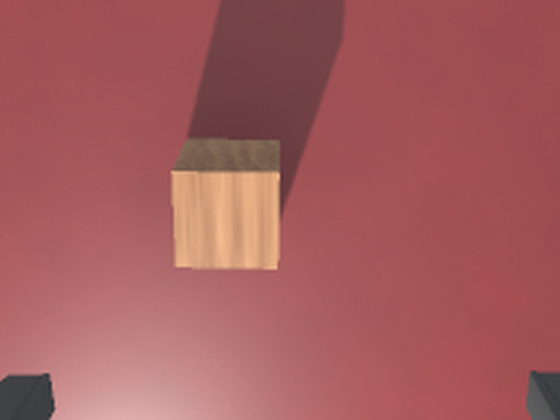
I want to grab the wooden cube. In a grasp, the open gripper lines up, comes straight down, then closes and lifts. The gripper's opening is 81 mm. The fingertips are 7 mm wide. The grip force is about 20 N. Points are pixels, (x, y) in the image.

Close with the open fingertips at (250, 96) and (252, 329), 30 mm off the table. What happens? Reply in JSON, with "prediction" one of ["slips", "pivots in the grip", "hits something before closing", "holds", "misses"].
{"prediction": "holds"}
